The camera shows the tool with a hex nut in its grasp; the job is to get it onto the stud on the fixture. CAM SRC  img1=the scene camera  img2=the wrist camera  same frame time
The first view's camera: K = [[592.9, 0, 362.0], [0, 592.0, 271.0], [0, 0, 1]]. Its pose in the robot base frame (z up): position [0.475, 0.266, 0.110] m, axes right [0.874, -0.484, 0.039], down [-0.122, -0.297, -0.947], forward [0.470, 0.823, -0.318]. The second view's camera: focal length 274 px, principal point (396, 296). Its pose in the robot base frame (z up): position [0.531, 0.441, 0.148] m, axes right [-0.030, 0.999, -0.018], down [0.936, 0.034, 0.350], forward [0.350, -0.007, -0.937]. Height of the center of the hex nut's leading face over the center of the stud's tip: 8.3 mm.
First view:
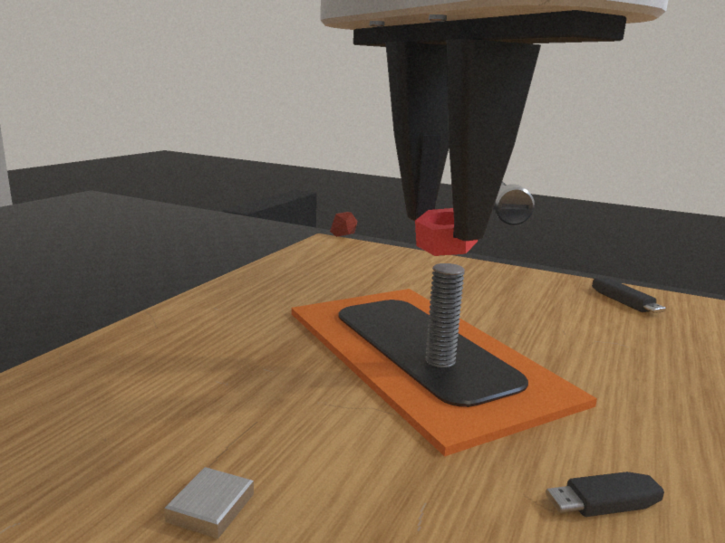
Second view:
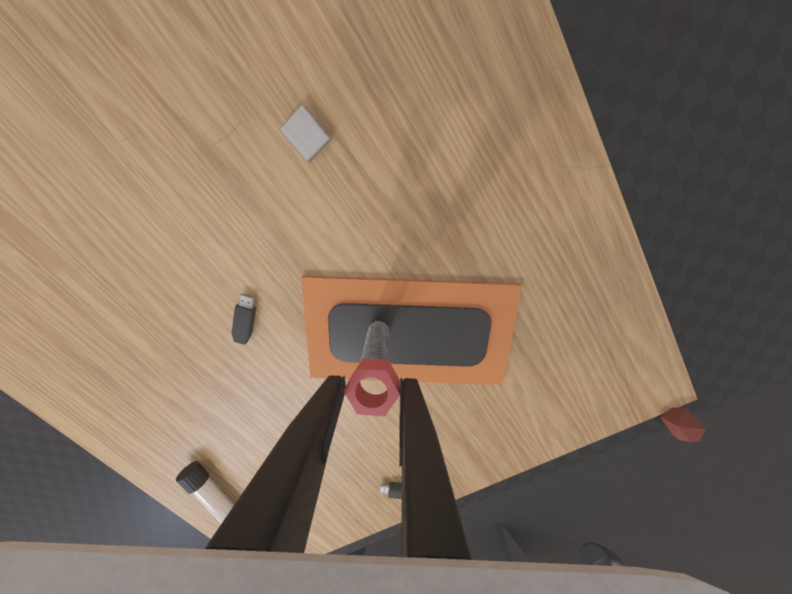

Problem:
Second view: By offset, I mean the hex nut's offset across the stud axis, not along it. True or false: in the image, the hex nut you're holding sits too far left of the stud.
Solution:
False

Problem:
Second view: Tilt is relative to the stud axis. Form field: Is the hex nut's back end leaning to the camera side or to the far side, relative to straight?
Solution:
The back end leans 10° to the camera side.

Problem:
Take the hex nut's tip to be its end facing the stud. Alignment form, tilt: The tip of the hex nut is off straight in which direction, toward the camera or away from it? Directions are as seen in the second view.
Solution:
The tip is off straight by 10° away from the camera.

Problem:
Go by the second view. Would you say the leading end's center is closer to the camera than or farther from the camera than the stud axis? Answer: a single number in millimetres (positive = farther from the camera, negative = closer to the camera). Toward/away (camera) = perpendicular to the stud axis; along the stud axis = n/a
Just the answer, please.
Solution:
-0.4

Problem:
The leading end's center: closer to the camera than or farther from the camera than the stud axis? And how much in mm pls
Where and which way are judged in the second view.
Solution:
0.4 mm closer

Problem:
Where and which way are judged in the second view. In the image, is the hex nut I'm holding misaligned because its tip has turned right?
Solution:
Yes
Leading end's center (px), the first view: (446, 244)
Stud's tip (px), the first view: (448, 267)
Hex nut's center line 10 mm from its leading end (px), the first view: (446, 218)
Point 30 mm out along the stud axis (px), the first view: (456, 186)
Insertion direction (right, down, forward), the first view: [-0.04, 0.95, 0.32]
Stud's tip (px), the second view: (372, 368)
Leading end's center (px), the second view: (375, 380)
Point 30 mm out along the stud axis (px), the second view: (363, 419)
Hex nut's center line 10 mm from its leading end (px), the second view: (371, 392)
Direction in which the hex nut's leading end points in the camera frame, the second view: [0.07, -0.18, 0.98]
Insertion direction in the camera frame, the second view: [0.02, -0.35, 0.94]
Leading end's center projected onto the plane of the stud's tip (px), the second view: (376, 368)
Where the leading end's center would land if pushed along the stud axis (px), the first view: (445, 266)

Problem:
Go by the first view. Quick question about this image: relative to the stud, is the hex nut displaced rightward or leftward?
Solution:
It's displaced leftward.
